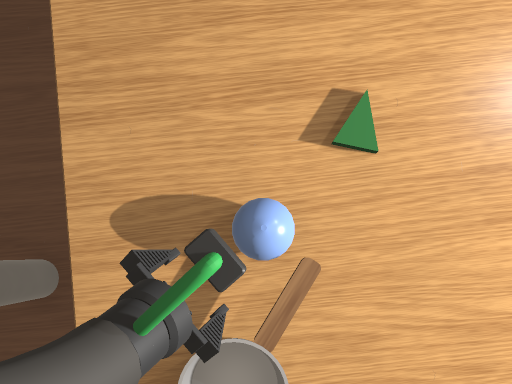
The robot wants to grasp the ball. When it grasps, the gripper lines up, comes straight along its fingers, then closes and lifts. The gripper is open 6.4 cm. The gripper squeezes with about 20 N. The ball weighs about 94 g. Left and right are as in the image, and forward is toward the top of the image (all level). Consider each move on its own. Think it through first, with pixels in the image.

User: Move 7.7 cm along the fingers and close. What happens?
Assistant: Open fingertips: (220, 224) and (259, 269)
Their height above the table: 2.7 cm
Way in: clear.
The fingers overlap it by 0.6 cm from their tips.
They only catch its edge, so the first finger pushes it aside.
Answer: A finger catches its edge, and pushes it aside.

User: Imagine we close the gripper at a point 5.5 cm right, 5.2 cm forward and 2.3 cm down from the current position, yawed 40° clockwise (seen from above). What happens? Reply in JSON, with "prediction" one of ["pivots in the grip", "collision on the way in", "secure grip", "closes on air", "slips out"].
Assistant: Open fingertips: (255, 197) and (256, 259)
Their height above the table: 6.3 cm
Way in: clear.
The fingers overlap it by 0.4 cm from their tips.
They meet a corner or a slope.
That's too steep for friction to hold.
Answer: {"prediction": "slips out"}
